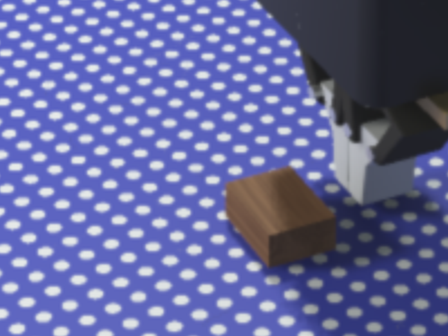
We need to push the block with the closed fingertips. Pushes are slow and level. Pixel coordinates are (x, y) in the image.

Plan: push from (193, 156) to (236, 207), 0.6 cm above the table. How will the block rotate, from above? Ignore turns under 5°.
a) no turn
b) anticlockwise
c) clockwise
b
